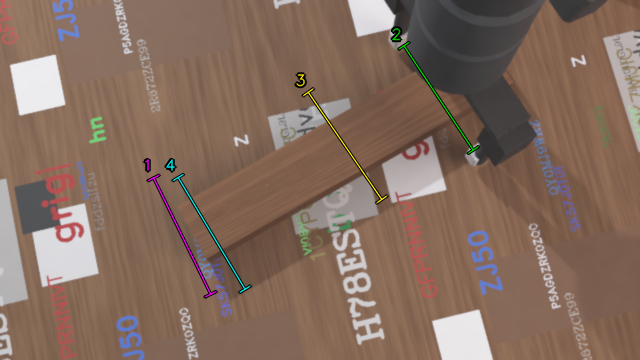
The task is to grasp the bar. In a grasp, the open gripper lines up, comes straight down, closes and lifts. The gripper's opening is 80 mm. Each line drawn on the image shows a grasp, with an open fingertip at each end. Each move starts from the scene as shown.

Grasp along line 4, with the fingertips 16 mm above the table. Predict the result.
It's held firmly, and lifts cleanly.

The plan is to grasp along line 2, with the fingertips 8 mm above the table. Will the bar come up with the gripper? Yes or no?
Yes
